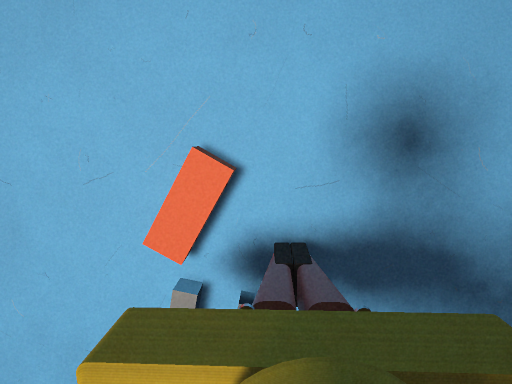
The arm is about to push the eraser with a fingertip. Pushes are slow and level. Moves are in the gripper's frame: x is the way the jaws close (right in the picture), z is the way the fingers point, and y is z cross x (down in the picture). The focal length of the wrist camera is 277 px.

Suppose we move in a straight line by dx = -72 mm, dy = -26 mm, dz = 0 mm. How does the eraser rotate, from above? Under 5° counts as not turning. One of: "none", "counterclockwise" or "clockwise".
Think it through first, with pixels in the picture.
The push goes from (289, 261) to (147, 212).
In the picture, it goes mostly left.
The center of mass is at (189, 205).
The push's line passes below the center of mass.
Pushing left, below the center of mass, turns it clockwise.
Answer: clockwise

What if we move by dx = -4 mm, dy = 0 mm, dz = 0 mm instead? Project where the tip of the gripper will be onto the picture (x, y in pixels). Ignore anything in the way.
(281, 261)
